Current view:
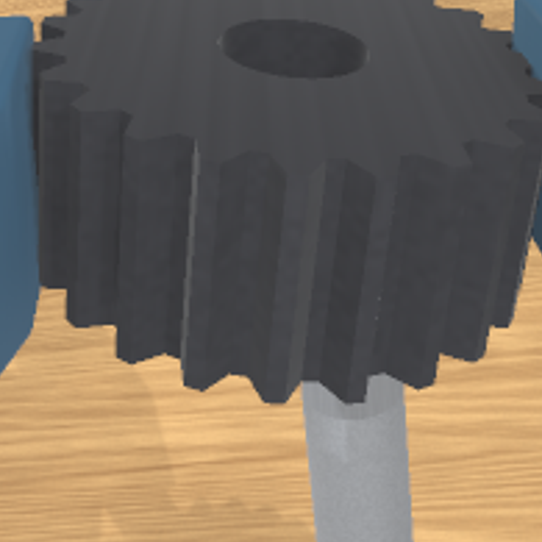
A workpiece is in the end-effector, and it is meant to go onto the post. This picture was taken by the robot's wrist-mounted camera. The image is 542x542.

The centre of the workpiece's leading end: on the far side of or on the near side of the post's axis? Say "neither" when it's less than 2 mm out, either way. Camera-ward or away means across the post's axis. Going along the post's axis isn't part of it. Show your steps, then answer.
Leading end at (275, 235), post at (352, 384)
Gap along the axis ≈ 21.5 mm
Pushed straight on, it lands at (293, 415)
Its miss has a component of 26.8 px to the near side
Scale that way ≈ 6.44 px/mm
Offset = 26.8 / 6.44 = 4.2 mm
Answer: Near side
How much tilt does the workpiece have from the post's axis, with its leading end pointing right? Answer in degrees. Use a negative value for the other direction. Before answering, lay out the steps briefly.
Leading end at (275, 235)
20 mm back along its center line: (294, 47)
If it were straight, that would be at (255, 45)
The difference has a component of 38.3 px right
At about 10.95 px/mm, that's 38.3 / 10.95 = 3.5 mm
Its back end leans asin(3.5 / 20) = 10° that way, so its leading end points left
Answer: -10
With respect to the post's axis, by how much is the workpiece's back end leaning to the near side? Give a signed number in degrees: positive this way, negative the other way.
1
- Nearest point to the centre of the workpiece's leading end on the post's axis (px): (338, 208)
